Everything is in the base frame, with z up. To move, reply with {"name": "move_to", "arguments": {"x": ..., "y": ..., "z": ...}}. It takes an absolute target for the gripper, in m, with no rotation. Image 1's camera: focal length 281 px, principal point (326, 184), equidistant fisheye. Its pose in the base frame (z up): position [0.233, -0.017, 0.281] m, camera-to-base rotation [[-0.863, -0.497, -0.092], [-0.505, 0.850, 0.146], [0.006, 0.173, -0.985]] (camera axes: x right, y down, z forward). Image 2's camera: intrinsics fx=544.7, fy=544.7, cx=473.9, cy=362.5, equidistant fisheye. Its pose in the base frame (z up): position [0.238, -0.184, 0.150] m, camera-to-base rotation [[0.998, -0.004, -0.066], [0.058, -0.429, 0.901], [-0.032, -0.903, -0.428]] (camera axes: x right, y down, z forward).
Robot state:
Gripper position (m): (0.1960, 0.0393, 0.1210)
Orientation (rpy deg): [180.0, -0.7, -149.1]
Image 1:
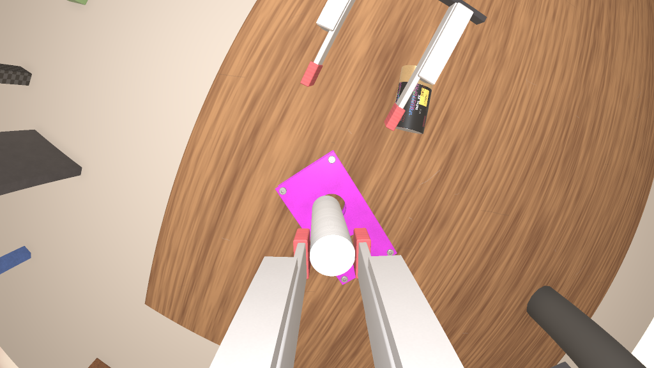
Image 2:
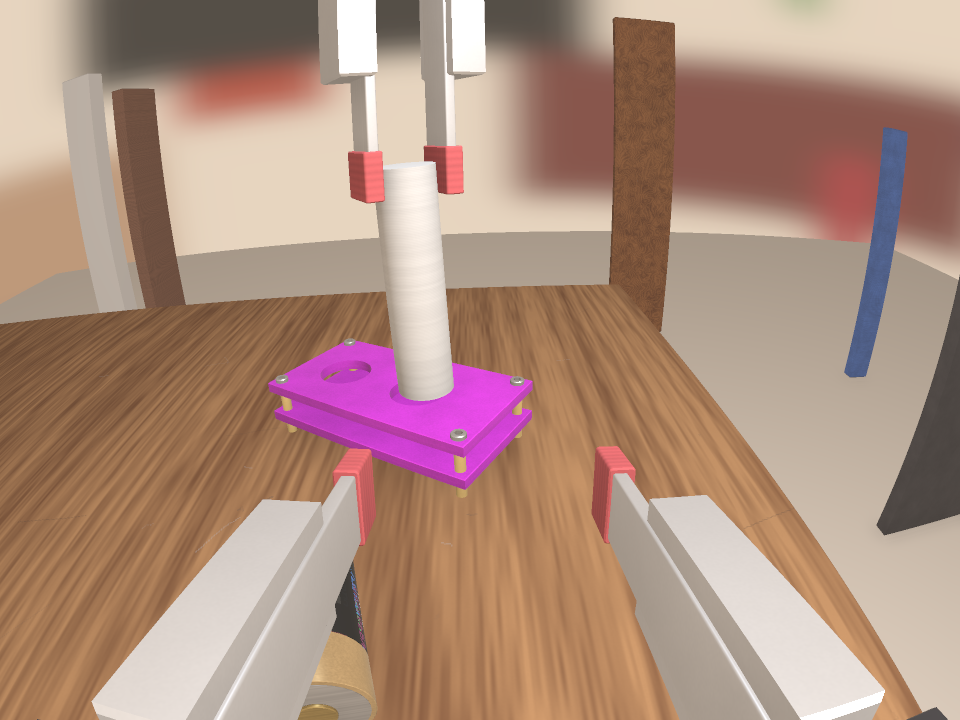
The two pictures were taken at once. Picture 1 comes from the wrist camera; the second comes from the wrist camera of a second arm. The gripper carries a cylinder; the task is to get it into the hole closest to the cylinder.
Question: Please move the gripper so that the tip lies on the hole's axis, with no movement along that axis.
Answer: {"name": "move_to", "arguments": {"x": 0.1924, "y": 0.0359, "z": 0.1210}}
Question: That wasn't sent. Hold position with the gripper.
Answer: {"name": "move_to", "arguments": {"x": 0.1960, "y": 0.0393, "z": 0.1210}}
